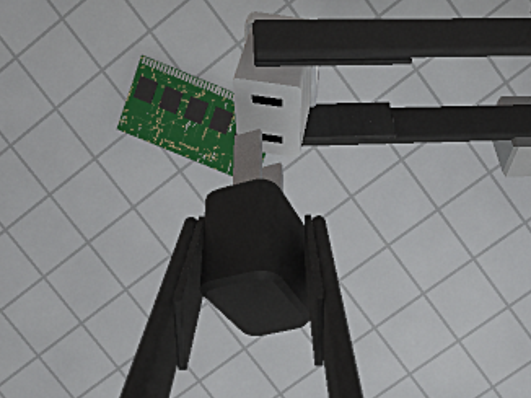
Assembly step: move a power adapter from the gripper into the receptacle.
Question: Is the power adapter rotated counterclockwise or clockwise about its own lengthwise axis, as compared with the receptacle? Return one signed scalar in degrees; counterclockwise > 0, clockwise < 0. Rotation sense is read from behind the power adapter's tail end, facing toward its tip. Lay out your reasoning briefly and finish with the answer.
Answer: Across its tip, its midline runs from [247, 153] to [271, 146]
Matched to the receptacle, that would run from [246, 150] to [272, 150]
So it's rolled about 22° counterclockwise
=> 22

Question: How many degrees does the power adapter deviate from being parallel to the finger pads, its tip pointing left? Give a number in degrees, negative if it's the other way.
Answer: 0

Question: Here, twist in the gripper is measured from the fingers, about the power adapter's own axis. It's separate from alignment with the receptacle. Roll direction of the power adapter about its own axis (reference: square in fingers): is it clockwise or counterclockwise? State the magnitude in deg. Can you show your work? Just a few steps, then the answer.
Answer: Across its tip, its midline runs from [247, 153] to [271, 146]
Square in the fingers, that would run from [246, 150] to [272, 150]
So it's rolled about 22° counterclockwise
=> Counterclockwise, 22°

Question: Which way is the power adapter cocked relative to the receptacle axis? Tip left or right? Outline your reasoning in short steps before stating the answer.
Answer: Tip at [259, 150]
30 mm back along its center line: [258, 257]
If it were straight, that would be at [231, 254]
The difference has a component of 27.5 px right
At about 4.78 px/mm, that's 27.5 / 4.78 = 5.8 mm
Its tail end leans asin(5.8 / 30) = 11° that way, so its tip points left
=> Left

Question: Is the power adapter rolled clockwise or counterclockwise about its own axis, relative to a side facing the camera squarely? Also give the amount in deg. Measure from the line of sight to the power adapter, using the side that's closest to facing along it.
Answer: Counterclockwise, 24°

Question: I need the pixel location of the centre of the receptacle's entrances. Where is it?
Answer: [267, 120]

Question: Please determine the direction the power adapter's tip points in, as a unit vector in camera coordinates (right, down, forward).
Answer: [-0.06, -0.83, 0.56]

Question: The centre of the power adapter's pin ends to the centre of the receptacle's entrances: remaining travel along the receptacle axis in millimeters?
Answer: 10.7 mm

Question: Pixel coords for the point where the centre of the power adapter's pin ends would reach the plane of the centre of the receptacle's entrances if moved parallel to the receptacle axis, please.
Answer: [268, 118]

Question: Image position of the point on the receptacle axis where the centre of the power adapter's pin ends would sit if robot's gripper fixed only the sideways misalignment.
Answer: [259, 151]

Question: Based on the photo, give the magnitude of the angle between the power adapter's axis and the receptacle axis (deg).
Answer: 11°
